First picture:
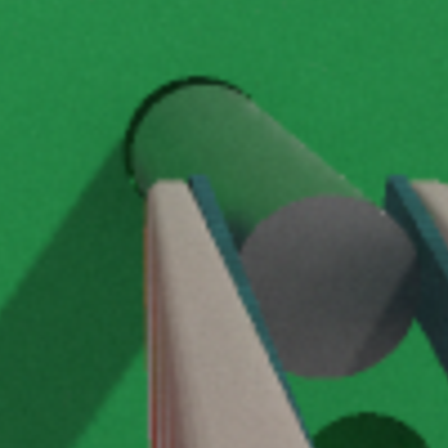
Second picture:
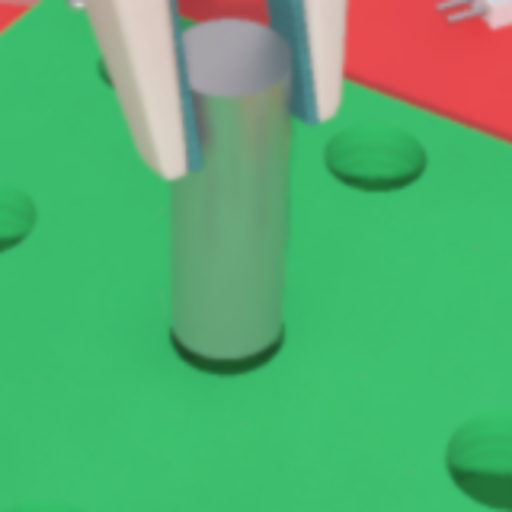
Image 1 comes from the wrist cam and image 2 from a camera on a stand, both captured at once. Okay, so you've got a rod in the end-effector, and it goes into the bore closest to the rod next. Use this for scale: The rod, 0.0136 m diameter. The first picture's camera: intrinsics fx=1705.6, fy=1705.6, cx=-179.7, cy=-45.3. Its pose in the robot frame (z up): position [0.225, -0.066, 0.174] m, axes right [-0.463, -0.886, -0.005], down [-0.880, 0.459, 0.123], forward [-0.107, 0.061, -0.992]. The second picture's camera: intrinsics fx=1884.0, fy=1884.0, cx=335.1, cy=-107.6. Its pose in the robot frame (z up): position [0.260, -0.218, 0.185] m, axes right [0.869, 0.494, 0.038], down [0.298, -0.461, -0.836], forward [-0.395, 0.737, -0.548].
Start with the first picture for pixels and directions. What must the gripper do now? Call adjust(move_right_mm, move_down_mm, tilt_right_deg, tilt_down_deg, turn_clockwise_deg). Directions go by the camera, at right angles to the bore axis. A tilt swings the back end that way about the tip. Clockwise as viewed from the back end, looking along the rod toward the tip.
adjust(-0.1, 0.0, 0, 0, 0)
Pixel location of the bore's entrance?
x=196, y=148
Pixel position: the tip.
x=203, y=155
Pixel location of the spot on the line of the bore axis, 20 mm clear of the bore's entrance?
x=247, y=204
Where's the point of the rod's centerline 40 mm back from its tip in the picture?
x=326, y=287
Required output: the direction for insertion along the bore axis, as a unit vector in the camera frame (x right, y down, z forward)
[0.00, -0.12, 0.99]
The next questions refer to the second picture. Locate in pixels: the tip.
x=226, y=316
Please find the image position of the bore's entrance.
x=227, y=331
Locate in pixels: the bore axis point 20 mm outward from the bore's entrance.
x=228, y=210
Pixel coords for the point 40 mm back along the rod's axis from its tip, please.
x=229, y=58
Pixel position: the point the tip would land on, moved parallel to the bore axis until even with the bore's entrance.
x=226, y=332
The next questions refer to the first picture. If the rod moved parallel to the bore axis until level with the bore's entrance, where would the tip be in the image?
x=197, y=148
